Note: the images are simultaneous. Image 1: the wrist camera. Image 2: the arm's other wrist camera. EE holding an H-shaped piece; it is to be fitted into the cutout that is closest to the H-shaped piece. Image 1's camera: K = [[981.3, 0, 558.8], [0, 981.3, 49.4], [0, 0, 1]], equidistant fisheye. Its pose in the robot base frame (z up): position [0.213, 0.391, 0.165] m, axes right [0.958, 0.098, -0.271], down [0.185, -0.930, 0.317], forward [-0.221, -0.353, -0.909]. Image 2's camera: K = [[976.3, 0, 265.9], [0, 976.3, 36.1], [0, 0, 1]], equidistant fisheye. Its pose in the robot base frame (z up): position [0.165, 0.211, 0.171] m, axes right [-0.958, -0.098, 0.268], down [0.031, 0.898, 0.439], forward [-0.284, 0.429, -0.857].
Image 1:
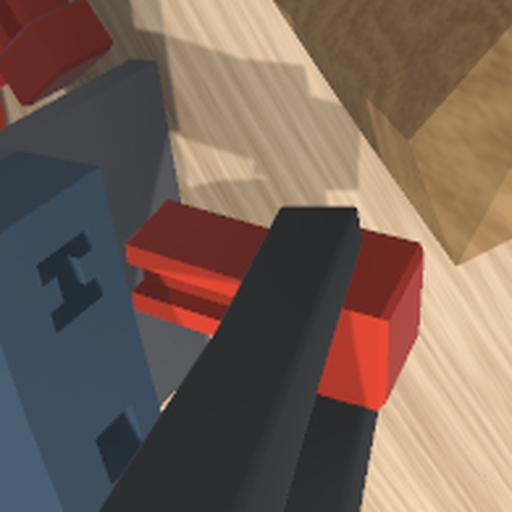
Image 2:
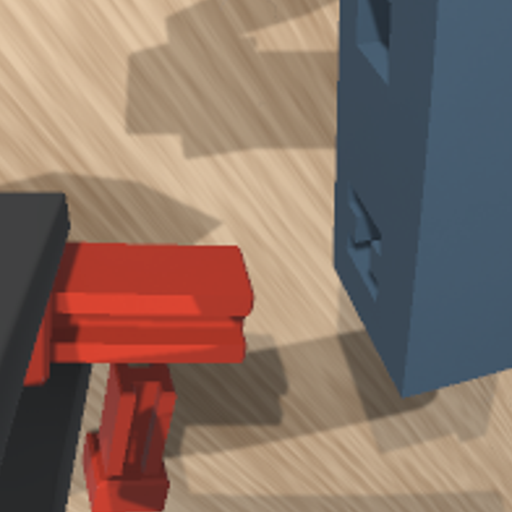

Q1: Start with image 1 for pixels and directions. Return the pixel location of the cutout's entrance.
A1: [71, 280]
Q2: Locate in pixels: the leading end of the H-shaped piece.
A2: [148, 253]
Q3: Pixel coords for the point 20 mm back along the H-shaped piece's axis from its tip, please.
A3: [265, 289]
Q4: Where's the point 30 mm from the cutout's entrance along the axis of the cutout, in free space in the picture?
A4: [217, 318]
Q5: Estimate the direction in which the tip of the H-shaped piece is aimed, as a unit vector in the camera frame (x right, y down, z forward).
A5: [-0.97, -0.20, 0.11]
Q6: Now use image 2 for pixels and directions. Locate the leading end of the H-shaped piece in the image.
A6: [243, 304]
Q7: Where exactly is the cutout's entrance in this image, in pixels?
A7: [362, 242]
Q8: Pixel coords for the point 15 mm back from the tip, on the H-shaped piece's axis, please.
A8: [142, 303]
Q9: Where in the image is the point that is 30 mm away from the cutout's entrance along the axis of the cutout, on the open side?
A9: [160, 280]
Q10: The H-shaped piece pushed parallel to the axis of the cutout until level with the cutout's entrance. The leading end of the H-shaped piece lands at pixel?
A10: [358, 280]
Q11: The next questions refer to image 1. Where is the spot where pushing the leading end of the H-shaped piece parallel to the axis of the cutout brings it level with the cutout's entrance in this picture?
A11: [63, 233]
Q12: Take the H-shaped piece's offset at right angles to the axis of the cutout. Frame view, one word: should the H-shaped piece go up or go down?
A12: down
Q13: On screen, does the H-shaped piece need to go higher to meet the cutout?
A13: No
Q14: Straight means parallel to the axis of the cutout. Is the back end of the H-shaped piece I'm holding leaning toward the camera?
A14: No.
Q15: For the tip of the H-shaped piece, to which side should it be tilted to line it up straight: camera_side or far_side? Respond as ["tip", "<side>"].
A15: ["tip", "far_side"]
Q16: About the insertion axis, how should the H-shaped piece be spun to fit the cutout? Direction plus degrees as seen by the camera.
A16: CW 4°
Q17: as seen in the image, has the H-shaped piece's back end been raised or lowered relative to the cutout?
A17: it's been lowered.
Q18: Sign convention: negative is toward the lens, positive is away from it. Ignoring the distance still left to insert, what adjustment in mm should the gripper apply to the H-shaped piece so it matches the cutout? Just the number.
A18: 4
